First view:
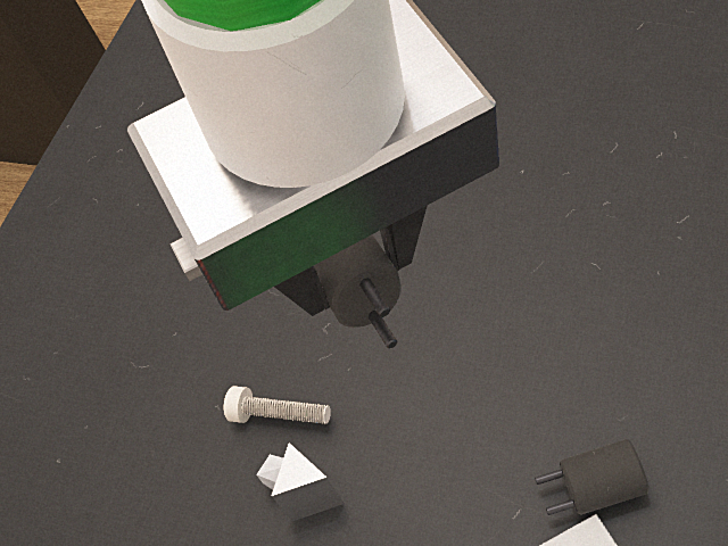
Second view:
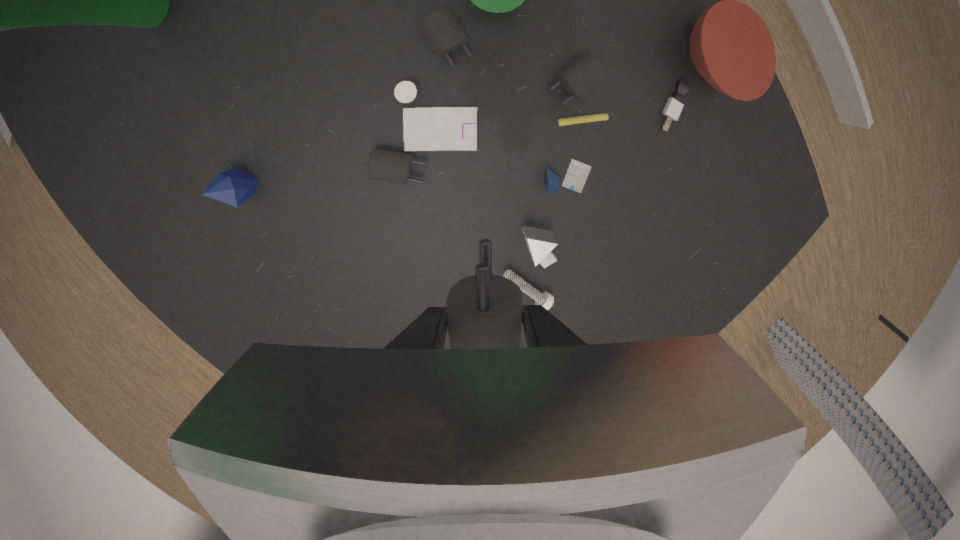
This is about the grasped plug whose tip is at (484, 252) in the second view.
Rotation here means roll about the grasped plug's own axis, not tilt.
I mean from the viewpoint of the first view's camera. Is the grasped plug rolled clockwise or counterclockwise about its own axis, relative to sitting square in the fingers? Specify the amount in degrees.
clockwise, 3 degrees
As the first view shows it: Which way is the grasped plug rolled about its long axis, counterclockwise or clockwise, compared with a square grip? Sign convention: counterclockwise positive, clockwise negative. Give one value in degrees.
-3
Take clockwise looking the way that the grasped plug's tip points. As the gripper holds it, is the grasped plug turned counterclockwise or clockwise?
counterclockwise
